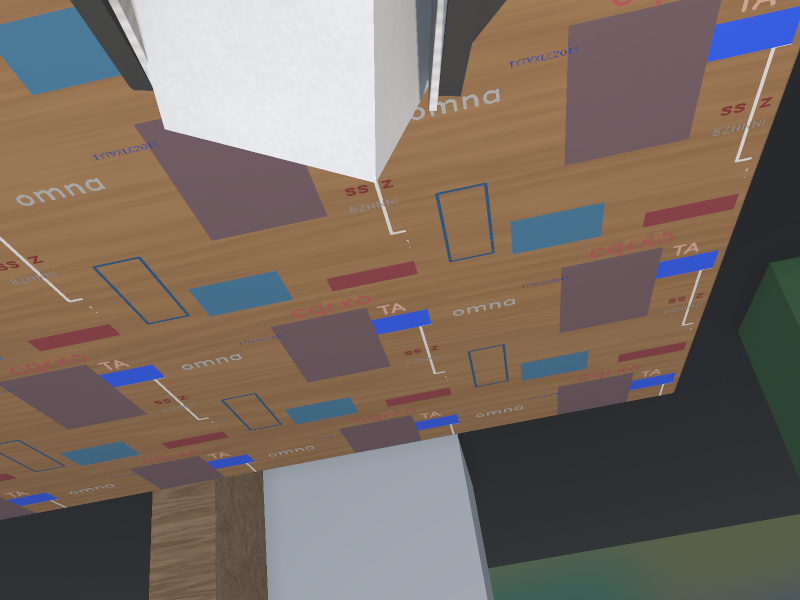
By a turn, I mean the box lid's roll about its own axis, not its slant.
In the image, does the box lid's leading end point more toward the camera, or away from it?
Away

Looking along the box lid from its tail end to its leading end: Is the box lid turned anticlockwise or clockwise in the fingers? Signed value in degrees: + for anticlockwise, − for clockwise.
-19
